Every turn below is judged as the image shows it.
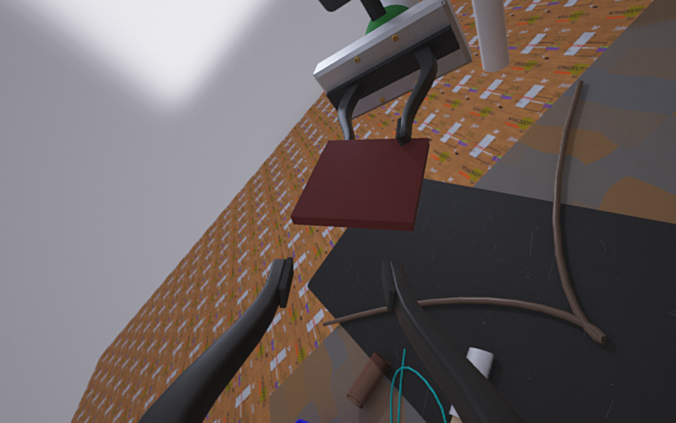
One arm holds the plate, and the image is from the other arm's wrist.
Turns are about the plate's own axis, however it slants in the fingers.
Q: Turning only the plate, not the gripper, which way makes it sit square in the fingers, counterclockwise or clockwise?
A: Counterclockwise

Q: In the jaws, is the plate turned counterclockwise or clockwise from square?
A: Clockwise
